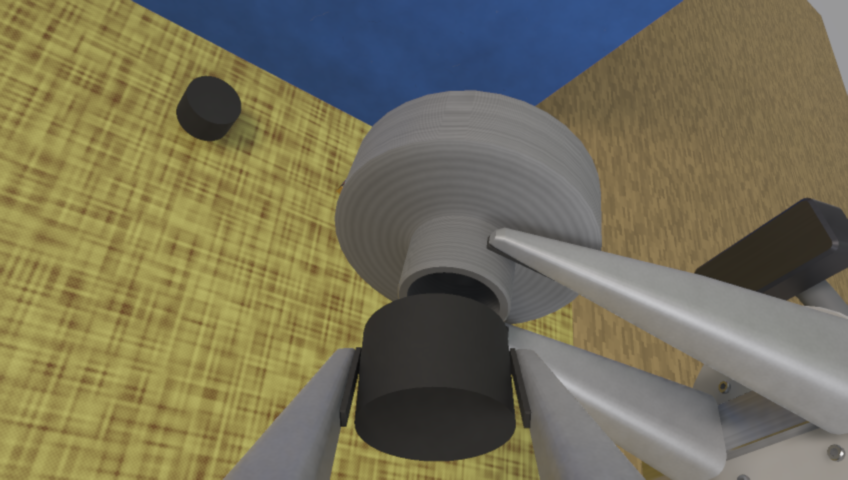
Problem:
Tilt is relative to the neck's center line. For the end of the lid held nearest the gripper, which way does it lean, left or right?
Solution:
right
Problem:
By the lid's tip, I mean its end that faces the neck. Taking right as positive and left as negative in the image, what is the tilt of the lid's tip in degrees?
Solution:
-9°
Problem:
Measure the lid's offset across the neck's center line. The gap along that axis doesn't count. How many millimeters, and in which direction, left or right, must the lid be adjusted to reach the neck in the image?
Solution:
2.9 mm, right
